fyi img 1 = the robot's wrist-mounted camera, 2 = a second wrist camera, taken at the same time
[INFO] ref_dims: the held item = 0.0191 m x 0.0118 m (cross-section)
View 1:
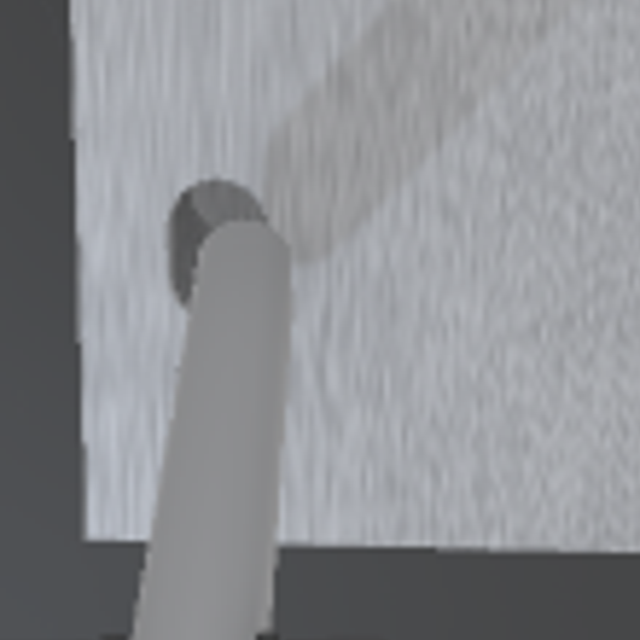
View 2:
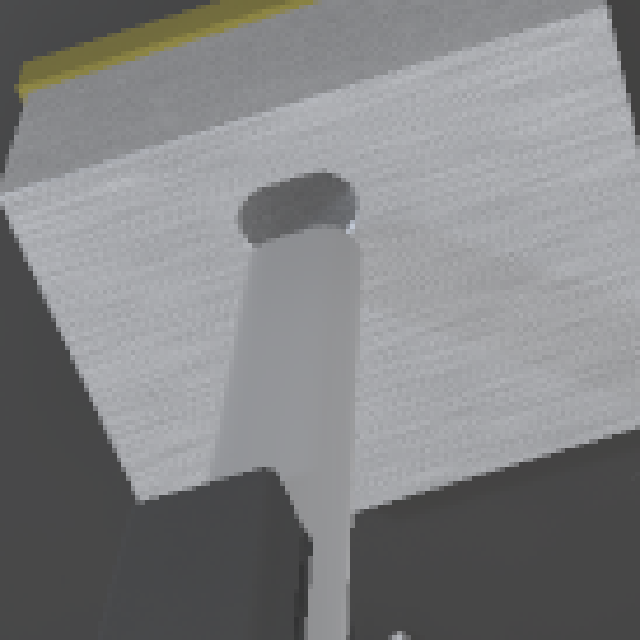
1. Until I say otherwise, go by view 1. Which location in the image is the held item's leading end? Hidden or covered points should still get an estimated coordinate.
[246, 285]
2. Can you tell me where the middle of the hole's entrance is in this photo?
[217, 252]
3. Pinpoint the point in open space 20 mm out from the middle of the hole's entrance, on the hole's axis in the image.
[207, 310]
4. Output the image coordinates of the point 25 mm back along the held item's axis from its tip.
[233, 389]
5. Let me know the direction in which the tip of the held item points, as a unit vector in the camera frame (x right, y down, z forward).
[0.01, -0.48, 0.88]
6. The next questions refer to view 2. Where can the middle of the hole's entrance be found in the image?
[298, 214]
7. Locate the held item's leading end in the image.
[304, 264]
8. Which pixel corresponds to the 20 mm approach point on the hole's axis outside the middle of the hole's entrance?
[305, 271]
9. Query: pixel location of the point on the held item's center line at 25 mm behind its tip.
[294, 348]
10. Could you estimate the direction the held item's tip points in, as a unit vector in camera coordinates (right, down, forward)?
[0.01, -0.48, 0.88]
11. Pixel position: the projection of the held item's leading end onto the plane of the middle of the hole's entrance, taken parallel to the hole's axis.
[301, 238]
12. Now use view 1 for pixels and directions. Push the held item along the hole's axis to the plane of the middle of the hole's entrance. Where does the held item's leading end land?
[249, 258]
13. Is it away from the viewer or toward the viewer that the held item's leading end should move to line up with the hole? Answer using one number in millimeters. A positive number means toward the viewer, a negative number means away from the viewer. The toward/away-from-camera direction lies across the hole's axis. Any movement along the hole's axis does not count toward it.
0
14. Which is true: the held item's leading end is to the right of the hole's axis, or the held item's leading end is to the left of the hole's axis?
right
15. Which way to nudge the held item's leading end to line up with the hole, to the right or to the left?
left
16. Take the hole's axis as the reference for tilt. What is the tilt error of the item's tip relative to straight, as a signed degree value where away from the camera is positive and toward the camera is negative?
-7°
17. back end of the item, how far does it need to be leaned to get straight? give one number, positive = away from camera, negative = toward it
-7°
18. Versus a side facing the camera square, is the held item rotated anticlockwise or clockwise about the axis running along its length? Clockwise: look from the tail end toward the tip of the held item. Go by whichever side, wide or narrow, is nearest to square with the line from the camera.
anticlockwise
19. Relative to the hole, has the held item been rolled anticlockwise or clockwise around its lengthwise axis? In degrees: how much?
3 degrees anticlockwise
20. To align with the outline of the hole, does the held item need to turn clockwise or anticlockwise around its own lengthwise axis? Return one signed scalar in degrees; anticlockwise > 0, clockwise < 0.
-3
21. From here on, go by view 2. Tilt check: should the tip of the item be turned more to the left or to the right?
left
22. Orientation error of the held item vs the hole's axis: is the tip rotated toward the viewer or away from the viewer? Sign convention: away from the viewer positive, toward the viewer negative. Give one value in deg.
-1
